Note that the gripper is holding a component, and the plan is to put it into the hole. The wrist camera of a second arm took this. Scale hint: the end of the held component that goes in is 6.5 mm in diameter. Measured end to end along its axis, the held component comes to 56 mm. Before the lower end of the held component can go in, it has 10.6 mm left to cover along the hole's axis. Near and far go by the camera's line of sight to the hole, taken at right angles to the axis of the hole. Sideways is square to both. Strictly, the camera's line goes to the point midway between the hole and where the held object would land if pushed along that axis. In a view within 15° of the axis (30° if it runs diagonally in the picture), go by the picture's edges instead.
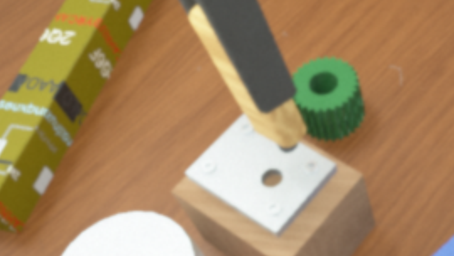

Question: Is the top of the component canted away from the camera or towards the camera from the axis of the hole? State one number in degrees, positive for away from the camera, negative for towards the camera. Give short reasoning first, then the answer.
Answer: If it were straight, the component would be seen about 37° from end-on
It's seen about 40° from end-on
Its top leans 40 - 37 = 3° away from the camera, so its leading end points towards the camera
Answer: +3
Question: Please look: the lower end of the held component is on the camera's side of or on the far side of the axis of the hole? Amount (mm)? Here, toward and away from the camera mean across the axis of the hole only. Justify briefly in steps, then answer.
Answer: Leading end at (288, 144), hole at (271, 177)
Gap along the axis ≈ 10.6 mm
Pushed straight in, it lands at (295, 163)
Its miss has a component of 4.6 px away from the camera
Scale that way ≈ 2.57 px/mm
Offset = 4.6 / 2.57 = 1.8 mm
Answer: 1.8 mm to the far side
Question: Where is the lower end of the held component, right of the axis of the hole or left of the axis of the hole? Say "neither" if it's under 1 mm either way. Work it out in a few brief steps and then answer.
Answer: Leading end at (288, 144), hole at (271, 177)
Gap along the axis ≈ 10.6 mm
Pushed straight in, it lands at (295, 163)
Its miss has a component of 27.7 px right
Scale that way ≈ 3.18 px/mm
Offset = 27.7 / 3.18 = 8.7 mm
Answer: Right
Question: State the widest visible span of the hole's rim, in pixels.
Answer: 24
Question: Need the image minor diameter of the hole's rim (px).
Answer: 19
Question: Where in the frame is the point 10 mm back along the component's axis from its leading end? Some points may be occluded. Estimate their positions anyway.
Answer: (278, 126)
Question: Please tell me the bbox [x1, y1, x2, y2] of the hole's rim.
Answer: [260, 168, 283, 187]
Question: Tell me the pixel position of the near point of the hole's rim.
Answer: (275, 186)
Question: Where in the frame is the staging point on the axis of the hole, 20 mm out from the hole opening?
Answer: (256, 142)
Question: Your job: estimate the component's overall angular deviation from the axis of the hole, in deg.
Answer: 6
